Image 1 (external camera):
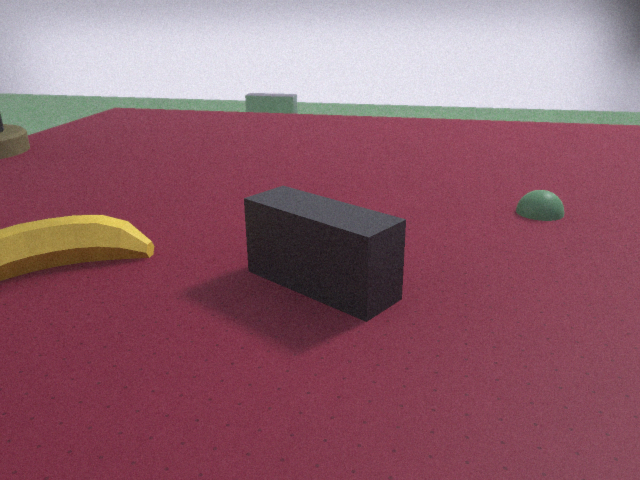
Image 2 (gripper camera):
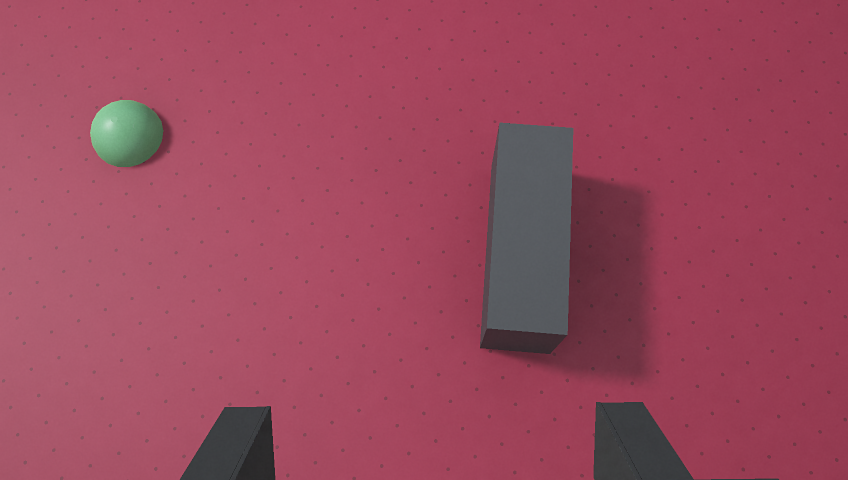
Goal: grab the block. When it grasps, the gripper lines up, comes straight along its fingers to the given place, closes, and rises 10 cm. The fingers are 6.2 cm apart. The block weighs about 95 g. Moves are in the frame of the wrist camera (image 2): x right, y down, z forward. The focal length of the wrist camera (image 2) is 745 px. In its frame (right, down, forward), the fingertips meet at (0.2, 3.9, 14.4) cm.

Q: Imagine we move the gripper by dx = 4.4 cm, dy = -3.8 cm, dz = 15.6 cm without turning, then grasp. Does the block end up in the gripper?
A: Yes.

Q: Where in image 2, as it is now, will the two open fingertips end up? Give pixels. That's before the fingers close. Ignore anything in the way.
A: (461, 242) and (615, 240)

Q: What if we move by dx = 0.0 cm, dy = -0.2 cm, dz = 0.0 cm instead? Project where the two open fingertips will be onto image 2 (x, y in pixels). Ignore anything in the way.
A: (273, 435) and (594, 431)

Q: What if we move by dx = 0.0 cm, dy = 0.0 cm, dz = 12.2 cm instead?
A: (342, 350) and (516, 348)

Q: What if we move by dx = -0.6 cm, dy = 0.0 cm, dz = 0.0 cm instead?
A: (242, 443) and (563, 440)

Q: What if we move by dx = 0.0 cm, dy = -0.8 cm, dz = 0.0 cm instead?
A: (273, 402) and (594, 398)

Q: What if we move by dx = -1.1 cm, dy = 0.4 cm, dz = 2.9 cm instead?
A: (250, 427) and (518, 424)
